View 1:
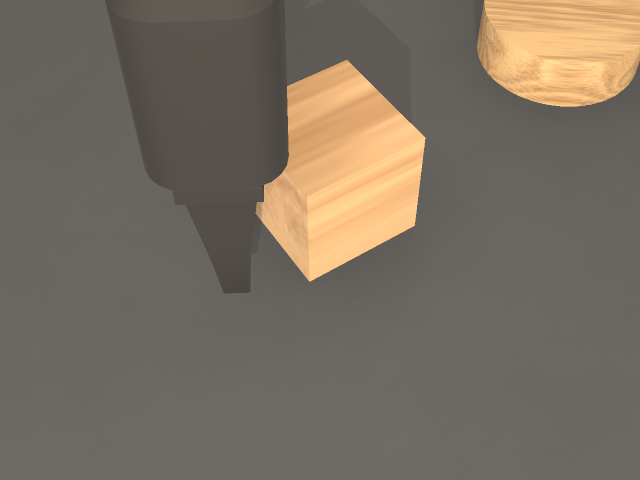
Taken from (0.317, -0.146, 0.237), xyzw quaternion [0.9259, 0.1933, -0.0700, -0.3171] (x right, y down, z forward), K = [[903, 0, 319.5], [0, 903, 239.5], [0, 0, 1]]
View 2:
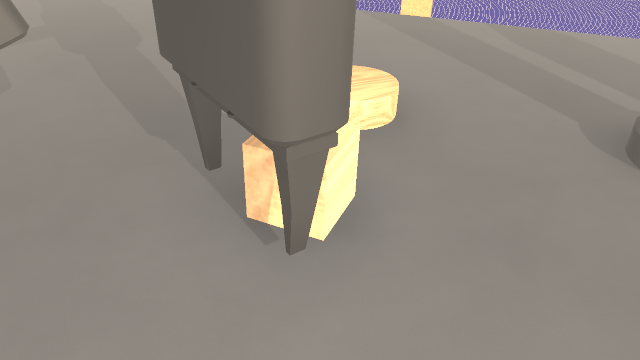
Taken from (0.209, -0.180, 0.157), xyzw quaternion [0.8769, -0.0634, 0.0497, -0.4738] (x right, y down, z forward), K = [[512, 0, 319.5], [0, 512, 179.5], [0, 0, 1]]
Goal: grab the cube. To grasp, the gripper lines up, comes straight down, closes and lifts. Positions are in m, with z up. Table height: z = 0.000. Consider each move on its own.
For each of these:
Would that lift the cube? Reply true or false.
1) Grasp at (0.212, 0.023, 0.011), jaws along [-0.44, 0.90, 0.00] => false
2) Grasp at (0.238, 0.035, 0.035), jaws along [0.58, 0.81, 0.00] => true
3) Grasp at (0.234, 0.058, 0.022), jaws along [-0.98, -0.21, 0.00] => false
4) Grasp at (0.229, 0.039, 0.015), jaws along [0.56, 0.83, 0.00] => true
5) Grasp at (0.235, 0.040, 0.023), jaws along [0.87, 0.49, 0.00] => true
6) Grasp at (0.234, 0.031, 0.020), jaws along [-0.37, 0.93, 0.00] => true
